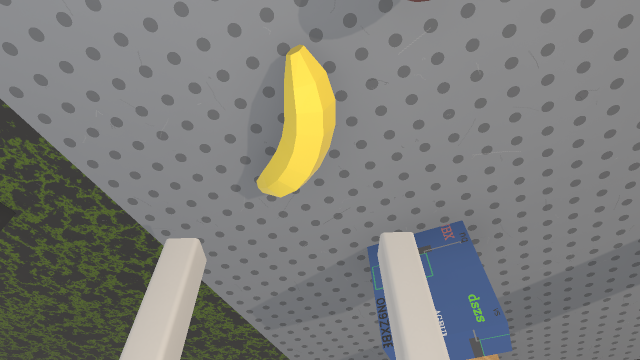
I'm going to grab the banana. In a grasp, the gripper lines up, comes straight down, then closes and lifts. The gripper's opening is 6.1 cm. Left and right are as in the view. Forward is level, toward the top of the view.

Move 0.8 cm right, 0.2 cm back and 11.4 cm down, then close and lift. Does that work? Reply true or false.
true

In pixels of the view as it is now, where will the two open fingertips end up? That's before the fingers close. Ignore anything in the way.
(260, 98) and (363, 96)

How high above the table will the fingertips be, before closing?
0.8 cm
